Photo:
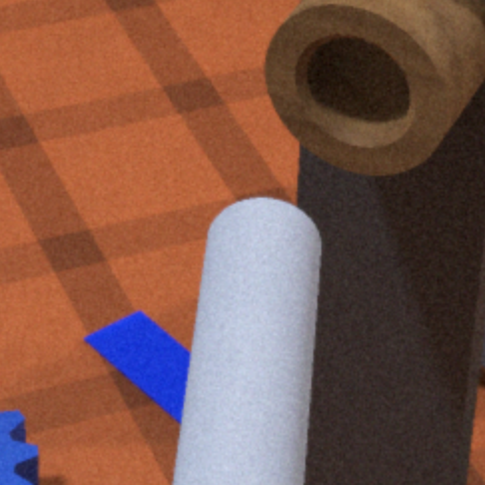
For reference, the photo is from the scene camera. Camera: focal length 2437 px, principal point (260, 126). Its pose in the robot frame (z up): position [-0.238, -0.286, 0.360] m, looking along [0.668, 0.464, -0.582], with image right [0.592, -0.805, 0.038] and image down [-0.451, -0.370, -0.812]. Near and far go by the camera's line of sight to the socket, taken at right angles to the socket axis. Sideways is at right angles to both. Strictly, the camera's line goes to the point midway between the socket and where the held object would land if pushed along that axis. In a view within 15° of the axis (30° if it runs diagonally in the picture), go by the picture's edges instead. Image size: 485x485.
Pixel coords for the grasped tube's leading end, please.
(264, 244)
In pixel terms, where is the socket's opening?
(354, 91)
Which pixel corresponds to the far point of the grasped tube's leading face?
(238, 283)
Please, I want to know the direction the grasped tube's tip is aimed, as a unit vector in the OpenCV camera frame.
[0.07, -0.56, 0.83]
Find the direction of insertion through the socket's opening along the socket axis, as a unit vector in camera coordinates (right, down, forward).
[0.42, -0.52, 0.75]
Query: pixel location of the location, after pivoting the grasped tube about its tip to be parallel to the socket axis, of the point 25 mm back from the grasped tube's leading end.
(190, 341)
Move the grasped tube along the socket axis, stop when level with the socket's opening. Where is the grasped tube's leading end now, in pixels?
(375, 96)
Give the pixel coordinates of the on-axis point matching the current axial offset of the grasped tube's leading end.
(241, 238)
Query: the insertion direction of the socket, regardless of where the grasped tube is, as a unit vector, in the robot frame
[0.98, 0.20, 0.00]
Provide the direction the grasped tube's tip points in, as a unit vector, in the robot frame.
[0.84, 0.54, -0.03]
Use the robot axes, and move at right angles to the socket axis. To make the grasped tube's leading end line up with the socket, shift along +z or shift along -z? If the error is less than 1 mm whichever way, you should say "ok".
ok
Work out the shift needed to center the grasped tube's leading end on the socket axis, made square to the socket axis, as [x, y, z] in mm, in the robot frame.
[-0.8, 3.7, -0.2]
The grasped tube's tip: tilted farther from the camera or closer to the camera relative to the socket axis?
Farther
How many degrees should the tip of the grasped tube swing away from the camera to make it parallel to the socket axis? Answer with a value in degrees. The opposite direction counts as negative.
-11
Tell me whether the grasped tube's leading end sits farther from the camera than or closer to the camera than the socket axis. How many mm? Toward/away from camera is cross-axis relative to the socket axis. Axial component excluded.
1.9 mm closer
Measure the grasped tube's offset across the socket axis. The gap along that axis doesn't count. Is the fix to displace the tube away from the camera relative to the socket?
Yes
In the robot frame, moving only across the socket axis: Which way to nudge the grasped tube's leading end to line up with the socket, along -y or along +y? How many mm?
3.7 mm +y
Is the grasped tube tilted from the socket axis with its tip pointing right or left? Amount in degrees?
18° left
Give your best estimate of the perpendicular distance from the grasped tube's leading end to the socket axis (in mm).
3.7
